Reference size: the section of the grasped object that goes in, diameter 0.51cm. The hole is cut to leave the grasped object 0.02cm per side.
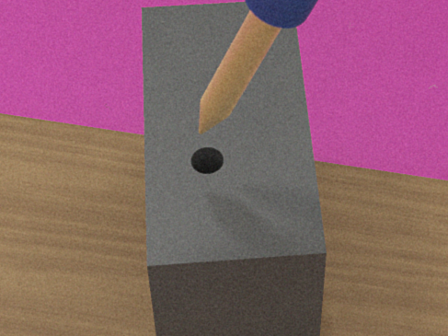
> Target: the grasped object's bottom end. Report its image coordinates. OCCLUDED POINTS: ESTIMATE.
[200, 132]

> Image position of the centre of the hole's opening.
[207, 160]

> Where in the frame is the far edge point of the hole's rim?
[206, 147]

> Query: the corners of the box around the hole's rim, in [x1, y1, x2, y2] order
[190, 147, 223, 174]

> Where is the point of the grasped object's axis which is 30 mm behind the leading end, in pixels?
[265, 19]

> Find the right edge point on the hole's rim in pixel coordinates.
[223, 159]

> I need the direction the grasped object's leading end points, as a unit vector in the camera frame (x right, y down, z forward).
[-0.36, 0.59, 0.72]

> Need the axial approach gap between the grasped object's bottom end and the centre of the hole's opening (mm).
11.1 mm

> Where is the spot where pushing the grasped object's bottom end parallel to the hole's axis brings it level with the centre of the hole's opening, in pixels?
[203, 172]

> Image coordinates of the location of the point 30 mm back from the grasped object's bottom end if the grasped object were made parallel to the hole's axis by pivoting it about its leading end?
[193, 4]

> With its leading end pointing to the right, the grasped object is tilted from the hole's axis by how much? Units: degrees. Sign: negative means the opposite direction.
-20

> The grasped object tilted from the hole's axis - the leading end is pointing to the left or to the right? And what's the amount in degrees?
Left, 20°

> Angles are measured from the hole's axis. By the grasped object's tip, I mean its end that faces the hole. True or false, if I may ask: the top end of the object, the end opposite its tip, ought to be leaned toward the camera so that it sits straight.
False

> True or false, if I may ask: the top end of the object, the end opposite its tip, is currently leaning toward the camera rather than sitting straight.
True

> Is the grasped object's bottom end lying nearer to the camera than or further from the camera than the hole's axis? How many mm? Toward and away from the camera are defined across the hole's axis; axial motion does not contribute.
Nearer, 2.3 mm

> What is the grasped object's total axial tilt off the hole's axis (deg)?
20°
